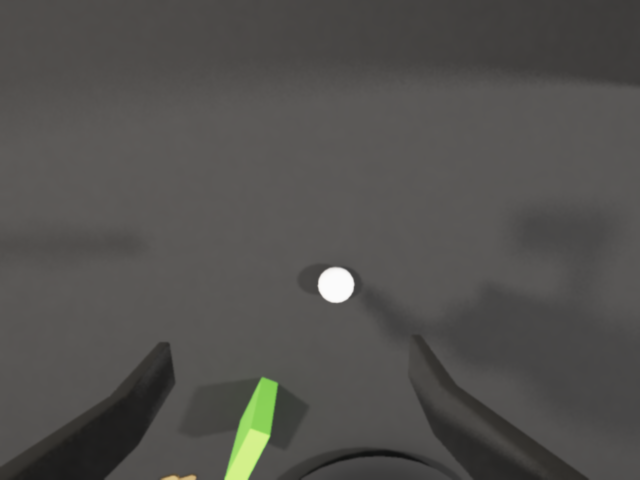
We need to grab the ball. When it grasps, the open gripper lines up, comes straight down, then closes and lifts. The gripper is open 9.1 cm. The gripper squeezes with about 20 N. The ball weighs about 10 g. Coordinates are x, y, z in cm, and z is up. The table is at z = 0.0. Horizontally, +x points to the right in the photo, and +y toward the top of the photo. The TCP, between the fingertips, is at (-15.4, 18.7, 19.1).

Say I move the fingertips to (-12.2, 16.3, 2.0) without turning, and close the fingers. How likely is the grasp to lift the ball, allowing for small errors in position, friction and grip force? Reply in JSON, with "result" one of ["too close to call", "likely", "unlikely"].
{"result": "too close to call"}

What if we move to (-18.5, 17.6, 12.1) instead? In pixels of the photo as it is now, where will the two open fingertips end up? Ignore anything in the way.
(169, 308) and (323, 304)

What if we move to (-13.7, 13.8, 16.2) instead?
(239, 412) and (418, 406)

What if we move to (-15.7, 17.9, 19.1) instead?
(167, 381) and (400, 373)

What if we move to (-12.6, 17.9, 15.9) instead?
(259, 337) and (446, 331)

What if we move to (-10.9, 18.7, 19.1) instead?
(289, 362) and (522, 355)

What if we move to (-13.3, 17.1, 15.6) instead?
(246, 348) and (428, 342)

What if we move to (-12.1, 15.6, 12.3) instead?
(278, 340) and (428, 336)
